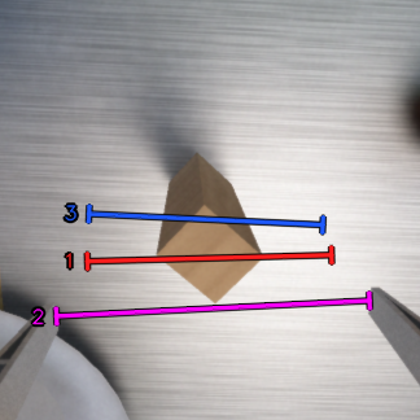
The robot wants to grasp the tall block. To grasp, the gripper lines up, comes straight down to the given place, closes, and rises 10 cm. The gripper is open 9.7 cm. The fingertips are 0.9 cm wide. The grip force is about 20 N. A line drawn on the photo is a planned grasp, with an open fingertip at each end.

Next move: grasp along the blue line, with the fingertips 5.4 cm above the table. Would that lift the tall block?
Yes
